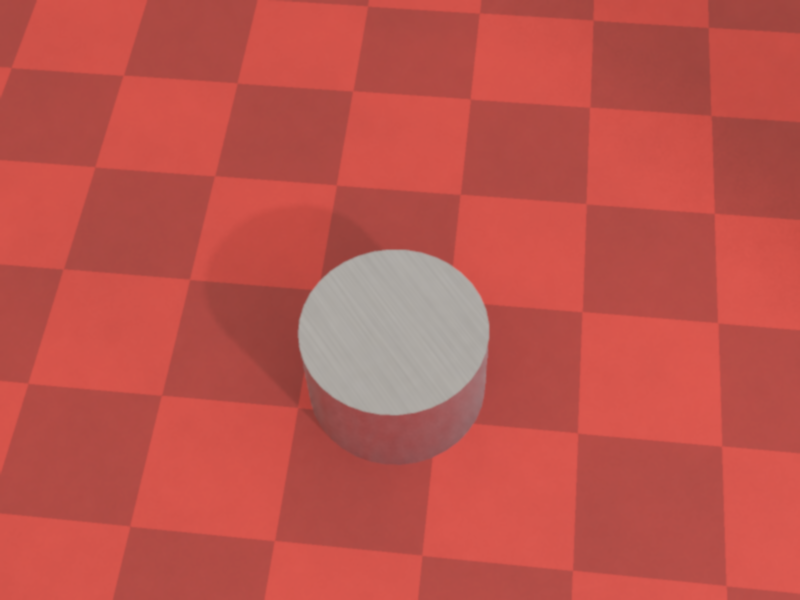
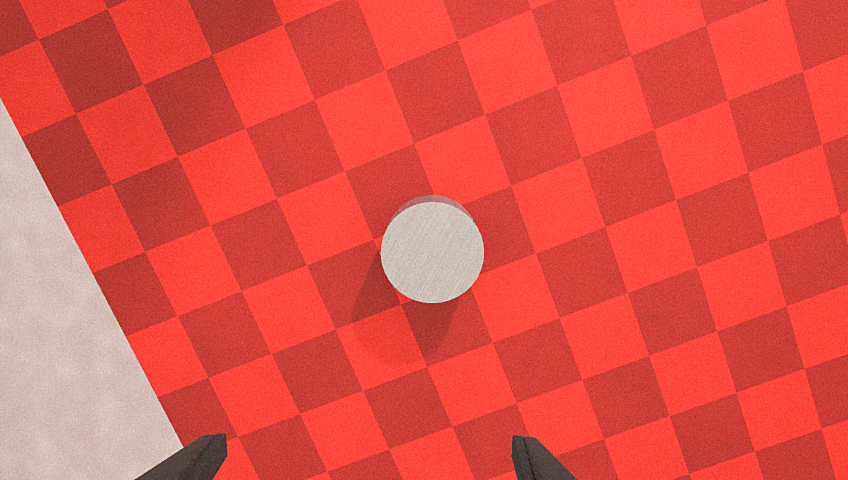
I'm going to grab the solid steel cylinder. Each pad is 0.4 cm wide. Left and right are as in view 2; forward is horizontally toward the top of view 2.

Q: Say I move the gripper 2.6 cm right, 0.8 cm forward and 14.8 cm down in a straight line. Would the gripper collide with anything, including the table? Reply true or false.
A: false
